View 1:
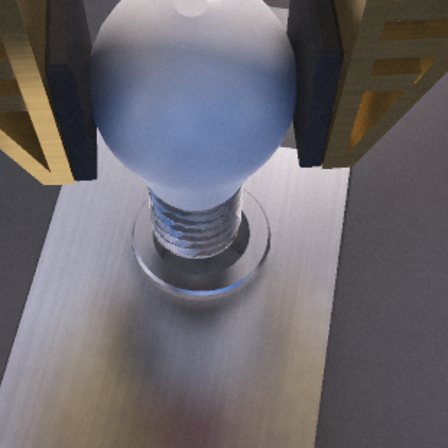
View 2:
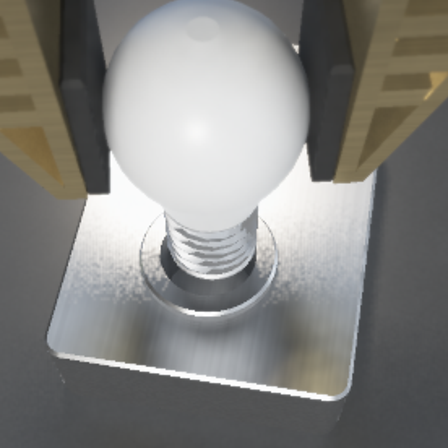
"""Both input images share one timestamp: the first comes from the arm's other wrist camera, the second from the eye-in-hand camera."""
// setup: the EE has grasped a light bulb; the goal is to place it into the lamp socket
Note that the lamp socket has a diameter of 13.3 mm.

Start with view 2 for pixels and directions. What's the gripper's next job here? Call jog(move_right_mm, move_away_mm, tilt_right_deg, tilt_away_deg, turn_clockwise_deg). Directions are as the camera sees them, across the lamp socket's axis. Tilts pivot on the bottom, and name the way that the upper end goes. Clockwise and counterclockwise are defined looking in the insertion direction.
jog(-0.6, 0.0, 0, 0, 0)
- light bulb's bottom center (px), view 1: (196, 222)
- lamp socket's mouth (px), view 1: (201, 232)
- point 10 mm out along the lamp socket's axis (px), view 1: (200, 188)
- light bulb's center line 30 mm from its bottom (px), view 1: (192, 54)
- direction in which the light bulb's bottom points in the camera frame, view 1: [-0.01, 0.40, 0.92]
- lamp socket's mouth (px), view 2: (208, 252)
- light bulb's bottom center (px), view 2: (212, 243)
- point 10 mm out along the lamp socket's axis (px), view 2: (206, 210)
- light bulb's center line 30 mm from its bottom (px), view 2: (204, 78)
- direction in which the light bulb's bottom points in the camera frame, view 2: [0.00, 0.40, 0.92]
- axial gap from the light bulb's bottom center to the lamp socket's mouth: 2 mm
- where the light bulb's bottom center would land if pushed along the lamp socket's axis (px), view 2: (213, 252)
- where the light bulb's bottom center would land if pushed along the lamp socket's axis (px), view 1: (196, 232)
